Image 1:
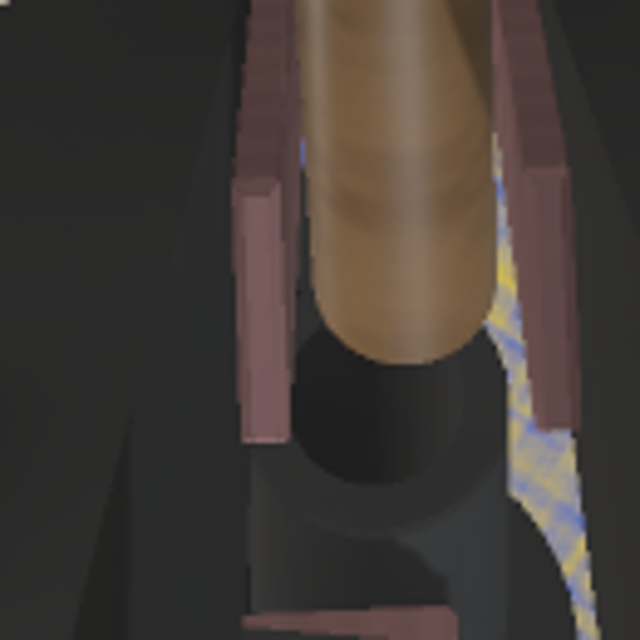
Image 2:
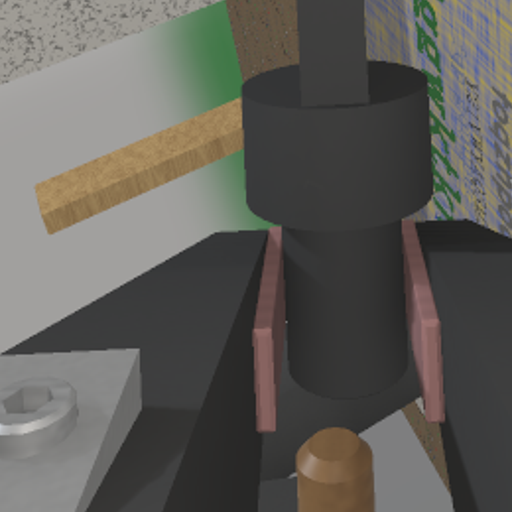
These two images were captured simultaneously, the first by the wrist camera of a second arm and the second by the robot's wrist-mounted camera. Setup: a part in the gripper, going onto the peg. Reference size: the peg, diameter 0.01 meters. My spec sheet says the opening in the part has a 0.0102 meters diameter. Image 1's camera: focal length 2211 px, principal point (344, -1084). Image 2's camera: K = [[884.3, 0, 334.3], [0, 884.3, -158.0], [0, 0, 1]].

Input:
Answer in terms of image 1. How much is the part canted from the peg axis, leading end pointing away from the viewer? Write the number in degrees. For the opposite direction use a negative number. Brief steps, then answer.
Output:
Leading end at (375, 393)
10 mm back along its center line: (377, 509)
If it were straight, that would be at (380, 509)
The difference has a component of 0.4 px toward the viewer
At about 17.73 px/mm, that's 0.4 / 17.73 = 0.0 mm
Its tail end leans asin(0.0 / 10) = 0° that way
Final answer: 0
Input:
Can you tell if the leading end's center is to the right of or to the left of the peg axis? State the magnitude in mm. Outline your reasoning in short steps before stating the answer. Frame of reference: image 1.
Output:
Leading end at (375, 393), peg at (406, 295)
Gap along the axis ≈ 11.3 mm
Pushed straight on, it lands at (368, 255)
Its miss has a component of 36.2 px to the left
Scale that way ≈ 18.3 px/mm
Offset = 36.2 / 18.3 = 2.0 mm
Final answer: left, 2.0 mm
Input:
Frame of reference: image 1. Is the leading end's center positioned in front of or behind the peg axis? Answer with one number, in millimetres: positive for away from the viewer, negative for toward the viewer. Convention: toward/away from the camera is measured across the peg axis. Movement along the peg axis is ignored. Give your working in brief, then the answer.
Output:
Image 1: leading end at (375, 393), peg at (406, 295)
Image 2: leading end at (348, 363), peg at (333, 443)
Let g be the gap along the axis, d the offset away from image 1's camera, and s the offset to the right in image 1
s ≈ -2.0 mm
In image 1 it looks 4.7 mm out along the axis: 0.59 g - 0.81 d - 0.01 s = 4.7
In image 2 it looks 8.4 mm out along the axis: 0.84 g - 0.02 d + 0.54 s = 8.4
Solving: g = 11.3 mm, d = 2.5 mm
Final answer: 2.5
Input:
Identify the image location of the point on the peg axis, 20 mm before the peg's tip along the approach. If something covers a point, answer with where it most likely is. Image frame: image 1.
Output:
(416, 536)
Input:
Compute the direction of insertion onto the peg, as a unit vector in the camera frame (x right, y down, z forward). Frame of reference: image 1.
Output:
[-0.04, -0.93, -0.37]
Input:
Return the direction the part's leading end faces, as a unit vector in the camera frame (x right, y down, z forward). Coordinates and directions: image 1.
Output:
[-0.02, -0.93, -0.37]
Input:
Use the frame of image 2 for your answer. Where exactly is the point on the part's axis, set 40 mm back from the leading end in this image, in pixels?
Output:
(332, 50)
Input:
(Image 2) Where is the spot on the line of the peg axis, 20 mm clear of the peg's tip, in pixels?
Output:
(326, 287)
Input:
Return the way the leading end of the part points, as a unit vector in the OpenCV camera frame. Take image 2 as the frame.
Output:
[0.05, 1.00, -0.01]
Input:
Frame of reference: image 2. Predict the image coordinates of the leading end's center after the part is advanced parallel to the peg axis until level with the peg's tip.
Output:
(352, 453)
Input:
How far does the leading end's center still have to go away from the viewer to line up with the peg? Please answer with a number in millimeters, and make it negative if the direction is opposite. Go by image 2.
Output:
2.0
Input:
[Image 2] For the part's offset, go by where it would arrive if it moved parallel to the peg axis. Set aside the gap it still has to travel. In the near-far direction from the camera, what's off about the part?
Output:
It's too near the camera.
